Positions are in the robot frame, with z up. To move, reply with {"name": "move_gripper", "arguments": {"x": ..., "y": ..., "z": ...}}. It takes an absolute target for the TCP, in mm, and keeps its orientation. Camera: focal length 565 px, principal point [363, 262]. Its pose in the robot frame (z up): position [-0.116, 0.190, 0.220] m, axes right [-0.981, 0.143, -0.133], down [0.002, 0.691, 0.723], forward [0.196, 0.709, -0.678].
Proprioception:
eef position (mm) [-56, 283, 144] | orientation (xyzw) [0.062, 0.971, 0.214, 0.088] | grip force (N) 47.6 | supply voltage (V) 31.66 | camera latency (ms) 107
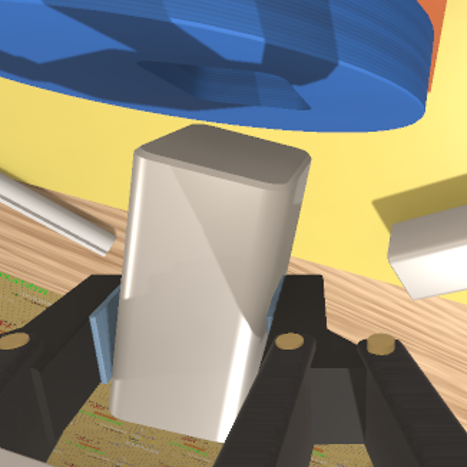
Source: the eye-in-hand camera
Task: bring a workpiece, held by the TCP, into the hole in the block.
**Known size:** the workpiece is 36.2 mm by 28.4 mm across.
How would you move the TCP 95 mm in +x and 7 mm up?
{"name": "move_gripper", "arguments": {"x": 39, "y": 283, "z": 151}}
